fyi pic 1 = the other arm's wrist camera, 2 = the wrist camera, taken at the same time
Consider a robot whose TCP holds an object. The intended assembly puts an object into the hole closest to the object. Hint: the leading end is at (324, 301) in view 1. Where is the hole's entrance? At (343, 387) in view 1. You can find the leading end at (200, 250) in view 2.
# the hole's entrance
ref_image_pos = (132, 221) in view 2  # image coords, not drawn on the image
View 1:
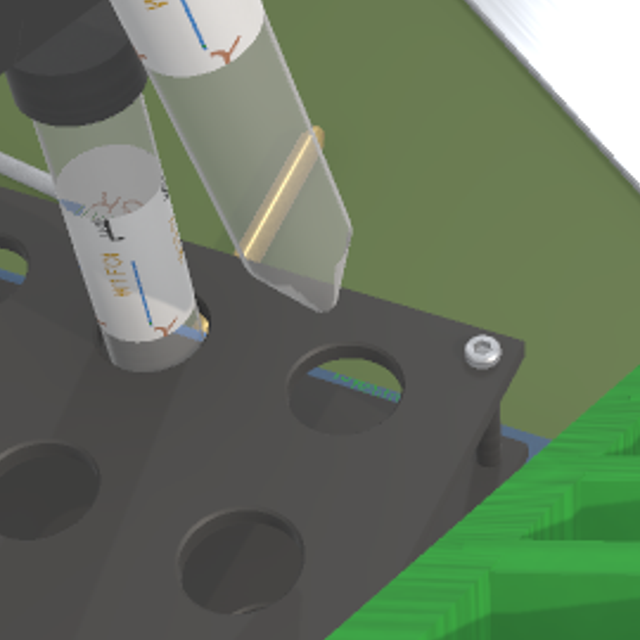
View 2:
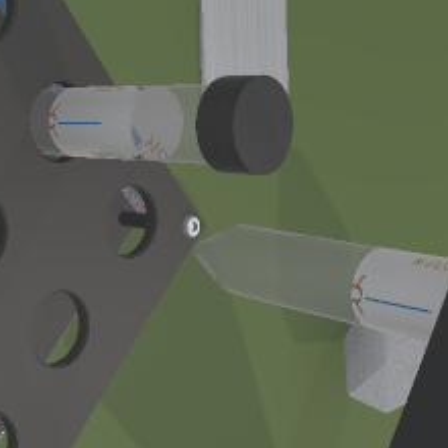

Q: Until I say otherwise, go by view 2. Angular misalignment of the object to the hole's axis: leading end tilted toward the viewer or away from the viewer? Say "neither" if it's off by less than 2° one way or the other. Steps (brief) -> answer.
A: Leading end at (200, 250)
50 mm back along its center line: (346, 281)
If it were straight, that would be at (370, 271)
The difference has a component of 19.0 px toward the viewer
At about 2.24 px/mm, that's 19.0 / 2.24 = 8.5 mm
Its rear end leans asin(8.5 / 50) = 10° that way, so its leading end points away from the viewer
=> Away
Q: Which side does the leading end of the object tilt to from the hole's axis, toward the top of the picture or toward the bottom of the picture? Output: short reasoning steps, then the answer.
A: Leading end at (200, 250)
50 mm back along its center line: (346, 281)
If it were straight, that would be at (370, 271)
The difference has a component of 11.8 px toward the bottom of the picture
At about 4.55 px/mm, that's 11.8 / 4.55 = 2.6 mm
Its rear end leans asin(2.6 / 50) = 3° that way, so its leading end points toward the top of the picture
=> Up
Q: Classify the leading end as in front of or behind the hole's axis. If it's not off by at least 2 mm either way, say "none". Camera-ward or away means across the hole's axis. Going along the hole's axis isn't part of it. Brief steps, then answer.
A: View 2: leading end at (200, 250), hole at (132, 221)
View 1: leading end at (324, 301), hole at (343, 387)
Let g be the gap along the axis, d the offset away from view 2's camera, and s the offset downward in view 2
s ≈ 5.2 mm
In view 2 it looks 18.4 mm out along the axis: 0.7 g + 0.72 d - 0.01 s = 18.4
In view 1 it looks -0.9 mm across the axis (right is positive): 1.0 d + 0.05 s = -0.9
Solving: g = 27.6 mm, d = -1.2 mm
=> none
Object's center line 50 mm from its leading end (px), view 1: (221, 75)
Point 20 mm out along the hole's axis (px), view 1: (330, 308)
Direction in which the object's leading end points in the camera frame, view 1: [0.19, 0.53, 0.82]
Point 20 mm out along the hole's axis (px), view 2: (184, 227)
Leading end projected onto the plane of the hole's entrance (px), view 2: (127, 239)
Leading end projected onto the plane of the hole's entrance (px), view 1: (342, 411)
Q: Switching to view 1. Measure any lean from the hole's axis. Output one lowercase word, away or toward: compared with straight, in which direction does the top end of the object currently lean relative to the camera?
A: toward
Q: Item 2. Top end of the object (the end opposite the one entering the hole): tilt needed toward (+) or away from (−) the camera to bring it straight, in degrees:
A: -3°
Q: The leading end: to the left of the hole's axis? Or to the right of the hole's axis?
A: Left
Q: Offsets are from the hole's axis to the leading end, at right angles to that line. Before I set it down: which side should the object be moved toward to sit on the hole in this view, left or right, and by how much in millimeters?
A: Right, 0.9 millimeters
